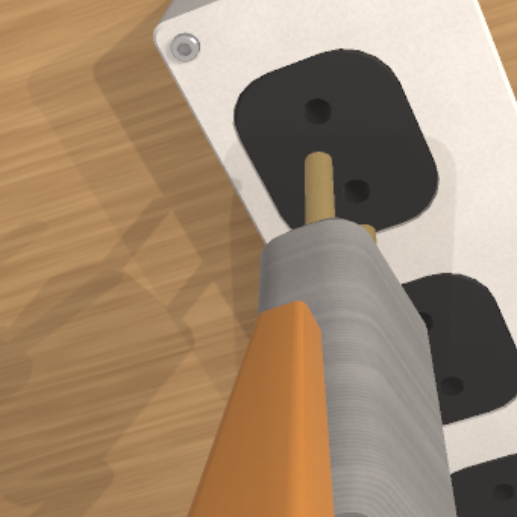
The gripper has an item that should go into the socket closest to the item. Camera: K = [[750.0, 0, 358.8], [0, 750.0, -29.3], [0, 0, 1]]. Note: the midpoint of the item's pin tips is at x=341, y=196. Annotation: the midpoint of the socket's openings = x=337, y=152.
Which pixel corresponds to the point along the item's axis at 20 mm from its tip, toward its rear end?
x=348, y=302
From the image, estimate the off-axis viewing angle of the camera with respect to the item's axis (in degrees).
48
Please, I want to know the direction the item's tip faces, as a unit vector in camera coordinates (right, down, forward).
[-0.07, -0.51, 0.85]
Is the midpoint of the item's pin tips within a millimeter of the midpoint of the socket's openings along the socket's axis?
No
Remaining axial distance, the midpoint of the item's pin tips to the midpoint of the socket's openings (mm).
17 mm
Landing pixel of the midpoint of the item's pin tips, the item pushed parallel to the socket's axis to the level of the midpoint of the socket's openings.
x=343, y=141
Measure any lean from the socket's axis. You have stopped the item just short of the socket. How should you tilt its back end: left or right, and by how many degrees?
Left, 5°
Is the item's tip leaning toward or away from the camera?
It's leaning toward the camera.
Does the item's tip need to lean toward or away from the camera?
It needs to lean away from the camera.
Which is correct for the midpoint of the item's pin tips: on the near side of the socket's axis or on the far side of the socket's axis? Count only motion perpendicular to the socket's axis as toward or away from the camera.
Near side
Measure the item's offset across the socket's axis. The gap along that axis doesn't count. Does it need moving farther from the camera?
Yes.
